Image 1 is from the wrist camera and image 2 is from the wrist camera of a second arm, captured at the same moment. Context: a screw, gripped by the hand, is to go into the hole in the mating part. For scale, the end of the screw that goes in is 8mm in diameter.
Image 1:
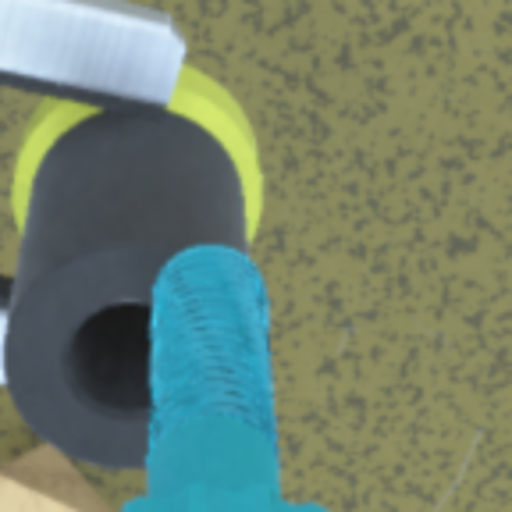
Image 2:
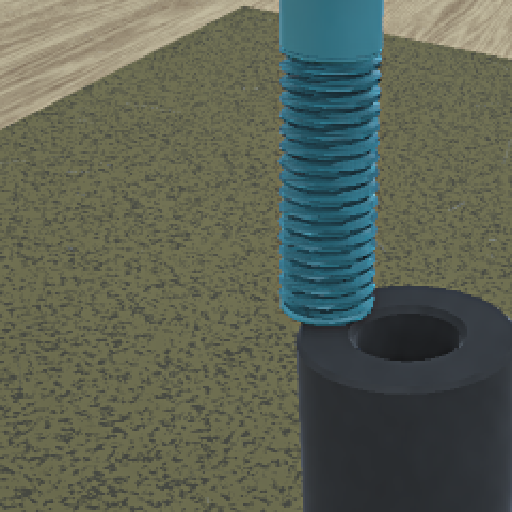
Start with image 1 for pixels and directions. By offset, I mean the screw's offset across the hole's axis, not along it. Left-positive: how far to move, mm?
5.6 mm

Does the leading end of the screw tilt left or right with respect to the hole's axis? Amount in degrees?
0°

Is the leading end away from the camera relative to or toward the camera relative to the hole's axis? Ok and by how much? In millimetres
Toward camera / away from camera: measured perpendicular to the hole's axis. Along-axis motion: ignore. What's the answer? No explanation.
Toward, 5.5 mm

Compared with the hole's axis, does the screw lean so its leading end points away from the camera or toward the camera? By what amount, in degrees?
Toward, 3°
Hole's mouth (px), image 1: (129, 360)
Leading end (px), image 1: (210, 292)
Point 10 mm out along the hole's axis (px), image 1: (125, 433)
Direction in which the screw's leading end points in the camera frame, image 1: [-0.06, -0.34, 0.94]
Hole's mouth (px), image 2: (408, 331)
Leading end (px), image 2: (326, 306)
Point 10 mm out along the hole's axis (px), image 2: (407, 217)
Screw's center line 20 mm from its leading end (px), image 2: (330, 73)
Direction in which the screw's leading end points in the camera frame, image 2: [-0.06, 0.92, 0.38]
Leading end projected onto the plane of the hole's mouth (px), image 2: (327, 309)
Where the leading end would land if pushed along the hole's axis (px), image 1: (209, 290)

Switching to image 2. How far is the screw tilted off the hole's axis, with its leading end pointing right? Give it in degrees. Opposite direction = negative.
-3

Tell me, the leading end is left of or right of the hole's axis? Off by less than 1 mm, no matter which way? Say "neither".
Left
